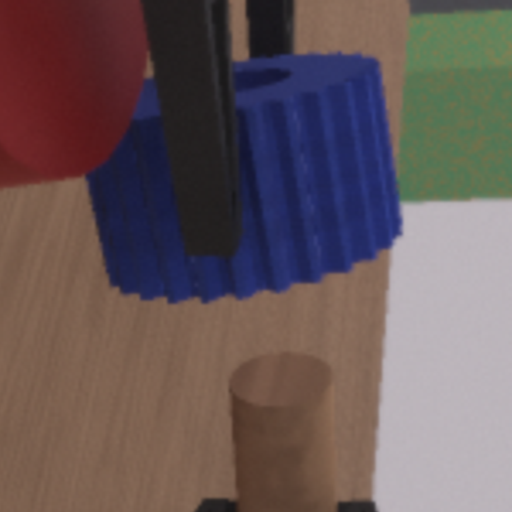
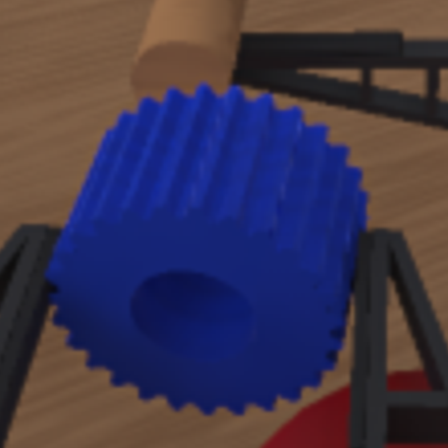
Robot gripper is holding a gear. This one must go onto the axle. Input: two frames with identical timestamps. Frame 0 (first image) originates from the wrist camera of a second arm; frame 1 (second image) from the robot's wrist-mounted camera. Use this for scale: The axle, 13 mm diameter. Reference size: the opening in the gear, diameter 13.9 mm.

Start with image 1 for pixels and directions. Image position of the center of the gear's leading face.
x=257, y=248
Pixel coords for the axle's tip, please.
x=281, y=378
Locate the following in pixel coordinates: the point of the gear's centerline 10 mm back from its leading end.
x=242, y=161
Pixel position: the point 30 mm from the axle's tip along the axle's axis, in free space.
x=270, y=155
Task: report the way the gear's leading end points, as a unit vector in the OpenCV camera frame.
[0.12, 0.95, 0.29]
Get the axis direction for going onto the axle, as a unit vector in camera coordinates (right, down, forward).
[-0.02, 0.92, 0.40]
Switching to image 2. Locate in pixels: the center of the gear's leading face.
x=231, y=191
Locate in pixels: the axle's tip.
x=179, y=83
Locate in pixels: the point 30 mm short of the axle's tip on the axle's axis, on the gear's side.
x=141, y=228
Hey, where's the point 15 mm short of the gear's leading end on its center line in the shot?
x=201, y=289
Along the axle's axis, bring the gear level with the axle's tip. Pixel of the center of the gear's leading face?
x=250, y=86
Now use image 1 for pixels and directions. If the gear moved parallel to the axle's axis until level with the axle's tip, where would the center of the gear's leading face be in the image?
x=267, y=419
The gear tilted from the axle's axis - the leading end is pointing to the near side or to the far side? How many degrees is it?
Near side, 8°
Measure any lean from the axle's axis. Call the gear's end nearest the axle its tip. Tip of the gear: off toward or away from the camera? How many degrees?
Toward, 8°
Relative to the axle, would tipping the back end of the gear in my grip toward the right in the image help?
Yes
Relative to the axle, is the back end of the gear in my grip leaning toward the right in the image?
No
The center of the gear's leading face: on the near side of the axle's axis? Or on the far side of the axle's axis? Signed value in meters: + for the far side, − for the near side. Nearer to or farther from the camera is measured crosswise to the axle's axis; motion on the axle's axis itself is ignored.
-0.0091
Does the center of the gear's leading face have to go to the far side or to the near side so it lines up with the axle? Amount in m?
Far side, 0.0091 m
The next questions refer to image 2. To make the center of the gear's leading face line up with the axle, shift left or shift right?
Left
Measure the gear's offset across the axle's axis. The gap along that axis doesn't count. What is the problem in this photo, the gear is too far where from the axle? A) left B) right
B
